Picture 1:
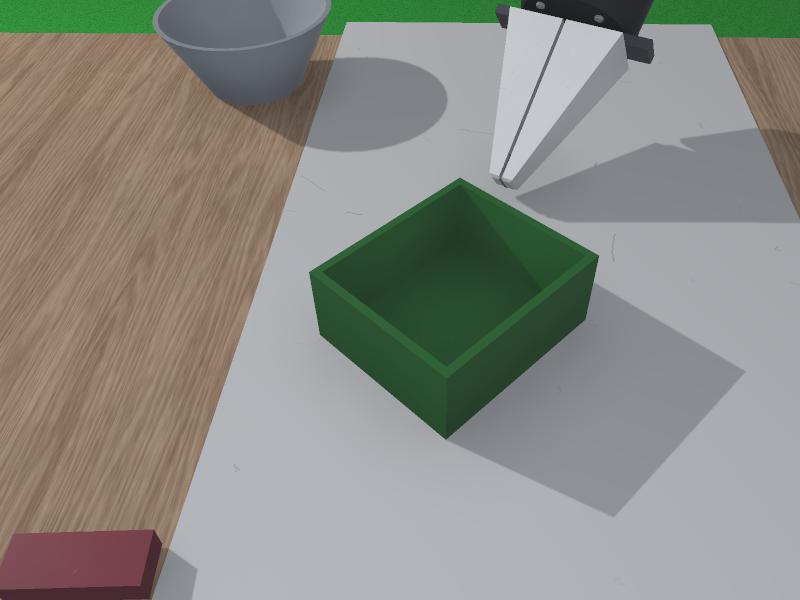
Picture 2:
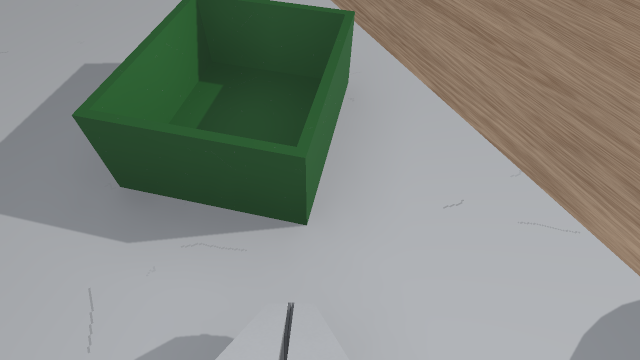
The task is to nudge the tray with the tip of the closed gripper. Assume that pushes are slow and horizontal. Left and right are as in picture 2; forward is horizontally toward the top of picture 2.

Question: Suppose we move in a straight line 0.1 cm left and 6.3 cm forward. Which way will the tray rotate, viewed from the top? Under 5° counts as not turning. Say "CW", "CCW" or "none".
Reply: CCW
